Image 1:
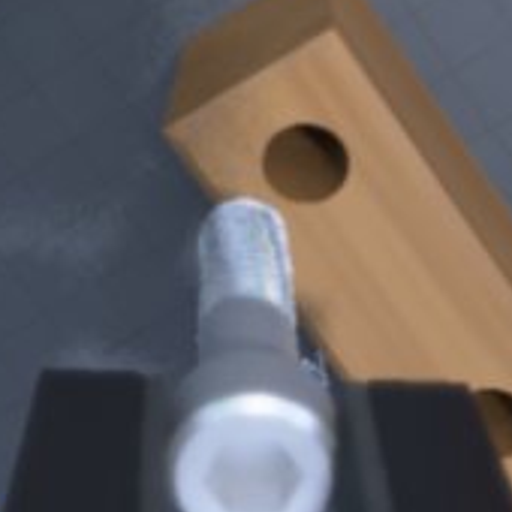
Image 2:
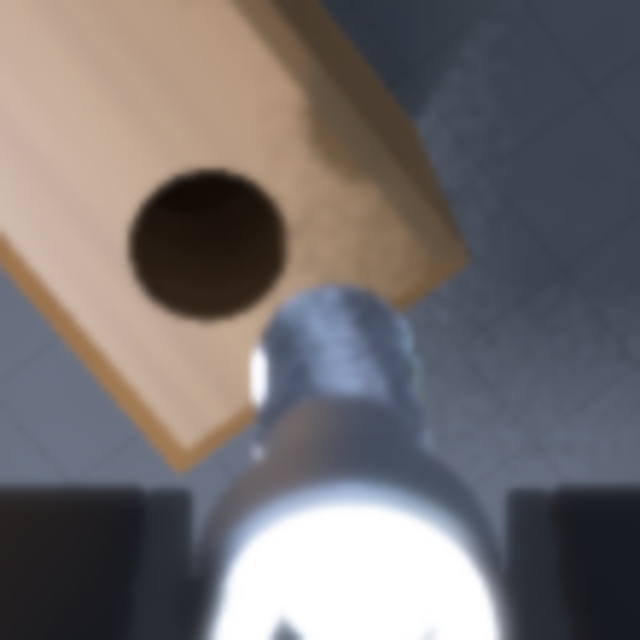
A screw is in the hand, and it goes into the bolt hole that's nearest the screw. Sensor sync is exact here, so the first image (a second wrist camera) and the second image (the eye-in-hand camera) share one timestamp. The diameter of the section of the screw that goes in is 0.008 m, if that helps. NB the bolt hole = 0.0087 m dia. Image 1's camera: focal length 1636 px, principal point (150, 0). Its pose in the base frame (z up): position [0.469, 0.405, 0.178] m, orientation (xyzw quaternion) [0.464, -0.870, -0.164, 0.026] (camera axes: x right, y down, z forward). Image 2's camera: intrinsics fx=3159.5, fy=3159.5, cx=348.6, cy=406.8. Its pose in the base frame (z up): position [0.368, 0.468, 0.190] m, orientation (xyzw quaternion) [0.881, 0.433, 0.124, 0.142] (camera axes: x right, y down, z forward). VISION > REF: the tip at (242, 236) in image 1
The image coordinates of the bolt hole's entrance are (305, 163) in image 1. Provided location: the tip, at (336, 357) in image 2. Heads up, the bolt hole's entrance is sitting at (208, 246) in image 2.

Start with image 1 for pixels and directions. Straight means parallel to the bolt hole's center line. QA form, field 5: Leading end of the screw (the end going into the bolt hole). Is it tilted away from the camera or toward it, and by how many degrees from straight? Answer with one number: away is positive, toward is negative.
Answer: -2°
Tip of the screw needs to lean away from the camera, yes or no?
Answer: Yes
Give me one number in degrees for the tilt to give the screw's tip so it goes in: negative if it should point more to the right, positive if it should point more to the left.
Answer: -4°
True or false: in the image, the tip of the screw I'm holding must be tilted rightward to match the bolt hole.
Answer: True
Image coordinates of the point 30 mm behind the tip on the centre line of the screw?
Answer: (251, 436)
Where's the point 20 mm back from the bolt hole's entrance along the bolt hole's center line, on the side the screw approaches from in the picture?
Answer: (301, 256)
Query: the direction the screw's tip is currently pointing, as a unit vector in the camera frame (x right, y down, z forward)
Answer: [0.03, -0.35, 0.94]
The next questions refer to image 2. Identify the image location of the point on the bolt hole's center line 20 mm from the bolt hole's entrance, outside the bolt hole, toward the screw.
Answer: (231, 375)
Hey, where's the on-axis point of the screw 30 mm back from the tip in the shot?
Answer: (348, 593)
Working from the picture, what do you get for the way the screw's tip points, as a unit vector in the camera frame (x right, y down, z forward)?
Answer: [-0.02, -0.33, 0.94]
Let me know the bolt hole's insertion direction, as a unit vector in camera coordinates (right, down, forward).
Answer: [-0.10, -0.36, 0.93]
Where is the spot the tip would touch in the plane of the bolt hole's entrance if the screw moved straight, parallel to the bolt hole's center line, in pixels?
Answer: (306, 246)
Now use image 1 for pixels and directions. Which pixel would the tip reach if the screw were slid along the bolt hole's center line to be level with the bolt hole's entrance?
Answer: (252, 158)
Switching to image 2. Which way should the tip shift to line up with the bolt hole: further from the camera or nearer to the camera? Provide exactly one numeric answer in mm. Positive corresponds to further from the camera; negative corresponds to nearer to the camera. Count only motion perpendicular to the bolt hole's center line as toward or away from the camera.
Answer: -1.2
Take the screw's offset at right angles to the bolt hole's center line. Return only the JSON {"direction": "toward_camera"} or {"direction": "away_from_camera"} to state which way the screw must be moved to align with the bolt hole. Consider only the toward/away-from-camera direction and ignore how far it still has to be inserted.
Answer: {"direction": "toward_camera"}
